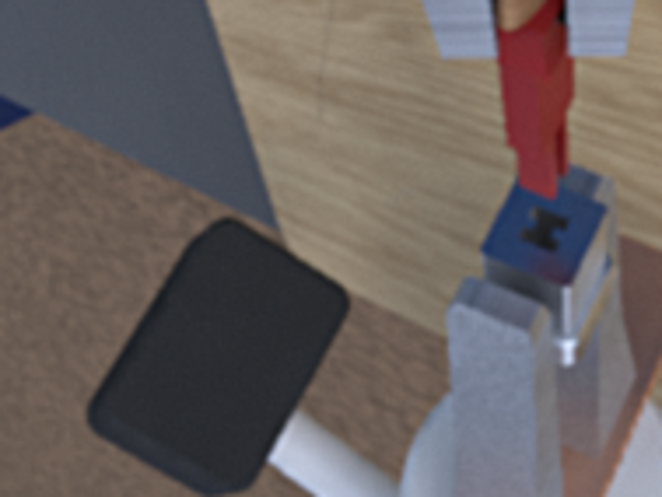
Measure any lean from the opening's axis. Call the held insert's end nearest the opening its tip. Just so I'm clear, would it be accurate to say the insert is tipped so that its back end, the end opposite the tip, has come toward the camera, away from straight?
Yes
